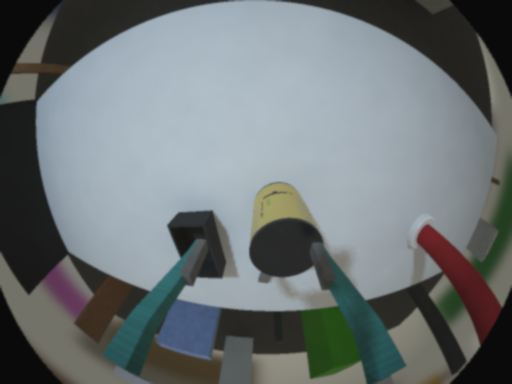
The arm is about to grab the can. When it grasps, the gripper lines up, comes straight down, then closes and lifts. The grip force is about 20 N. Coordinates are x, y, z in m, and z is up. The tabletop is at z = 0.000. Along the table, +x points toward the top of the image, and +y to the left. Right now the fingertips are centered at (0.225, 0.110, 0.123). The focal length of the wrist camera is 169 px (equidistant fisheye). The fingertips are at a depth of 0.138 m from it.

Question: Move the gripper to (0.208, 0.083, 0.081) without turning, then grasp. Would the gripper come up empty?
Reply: No.
